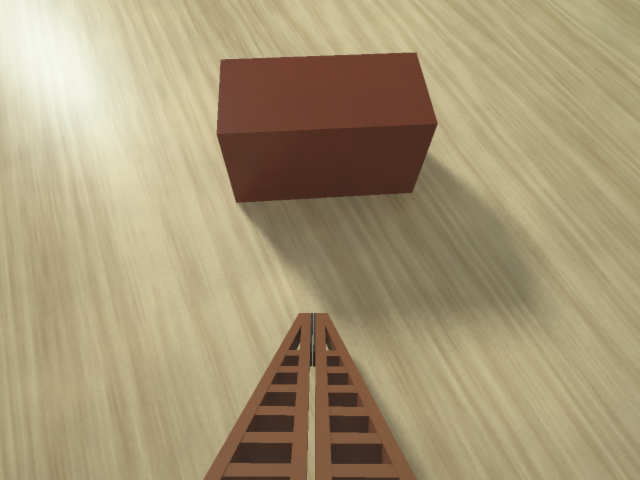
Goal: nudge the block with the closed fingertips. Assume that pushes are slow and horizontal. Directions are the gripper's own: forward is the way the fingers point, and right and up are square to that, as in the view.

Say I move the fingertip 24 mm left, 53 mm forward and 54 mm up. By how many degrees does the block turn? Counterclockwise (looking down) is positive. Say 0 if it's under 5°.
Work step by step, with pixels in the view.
The push goes from (313, 319) to (257, 142).
In the view, it goes mostly up.
The center of mass is at (322, 130). Projected to the push's height, it's at (322, 150).
The push's line passes left of the center of mass.
Pushing up, left of the center of mass, turns it clockwise.
Answer: -32

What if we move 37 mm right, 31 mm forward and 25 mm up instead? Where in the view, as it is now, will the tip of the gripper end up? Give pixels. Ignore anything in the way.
(410, 224)
